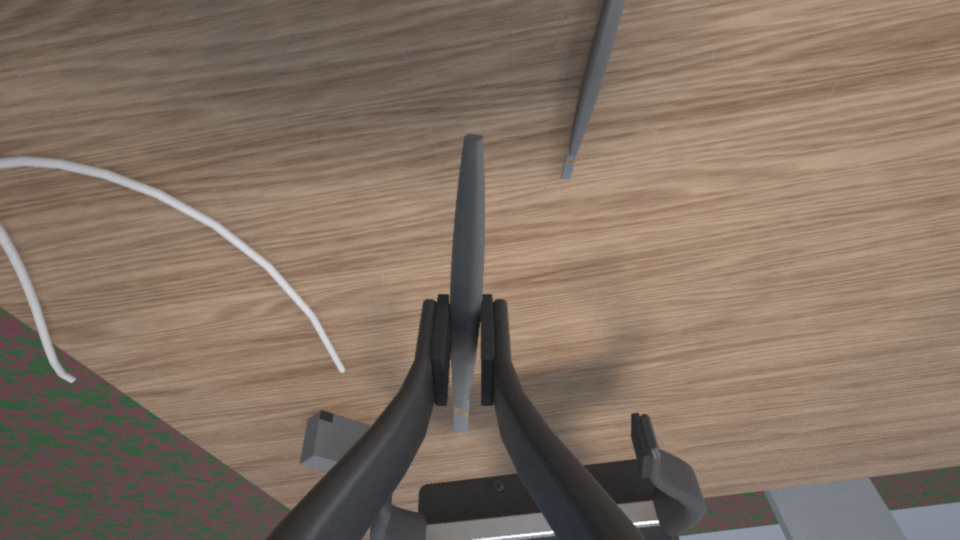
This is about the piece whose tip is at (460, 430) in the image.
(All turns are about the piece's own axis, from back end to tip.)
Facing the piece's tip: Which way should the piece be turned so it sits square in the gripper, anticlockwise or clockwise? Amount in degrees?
18° clockwise
